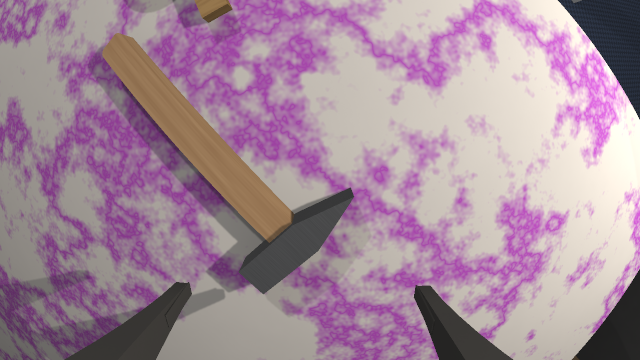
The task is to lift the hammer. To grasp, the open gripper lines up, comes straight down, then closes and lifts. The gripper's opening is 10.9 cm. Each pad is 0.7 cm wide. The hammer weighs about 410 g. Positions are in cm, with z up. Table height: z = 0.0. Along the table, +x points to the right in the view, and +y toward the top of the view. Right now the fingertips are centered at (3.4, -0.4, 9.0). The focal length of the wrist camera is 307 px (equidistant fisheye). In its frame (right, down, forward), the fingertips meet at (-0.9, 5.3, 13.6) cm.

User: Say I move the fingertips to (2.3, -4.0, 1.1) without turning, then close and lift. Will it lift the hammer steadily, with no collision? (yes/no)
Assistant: no

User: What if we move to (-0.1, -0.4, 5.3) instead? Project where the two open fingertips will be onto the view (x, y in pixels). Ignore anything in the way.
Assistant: (163, 251) and (337, 258)

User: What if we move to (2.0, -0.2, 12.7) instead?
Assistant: (130, 323) and (403, 340)

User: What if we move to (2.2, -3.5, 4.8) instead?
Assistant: (204, 291) and (371, 295)

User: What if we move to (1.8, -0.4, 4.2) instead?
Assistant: (196, 246) and (367, 249)
